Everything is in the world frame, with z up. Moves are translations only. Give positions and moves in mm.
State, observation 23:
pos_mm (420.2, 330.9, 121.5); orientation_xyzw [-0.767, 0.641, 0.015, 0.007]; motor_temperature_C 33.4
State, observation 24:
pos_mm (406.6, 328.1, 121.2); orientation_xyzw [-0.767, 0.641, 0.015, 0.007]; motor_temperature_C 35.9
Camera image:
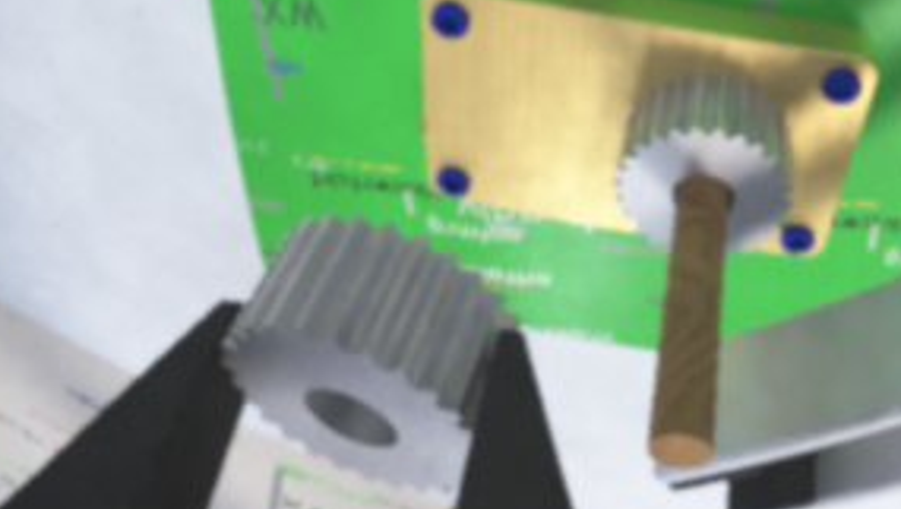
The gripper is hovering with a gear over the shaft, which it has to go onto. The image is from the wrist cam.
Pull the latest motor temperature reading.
35.9 C
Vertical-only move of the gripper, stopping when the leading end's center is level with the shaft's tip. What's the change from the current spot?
(0.0, 0.0, -1.3)
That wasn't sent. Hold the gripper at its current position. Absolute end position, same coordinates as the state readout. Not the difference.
(406.6, 328.1, 121.2)
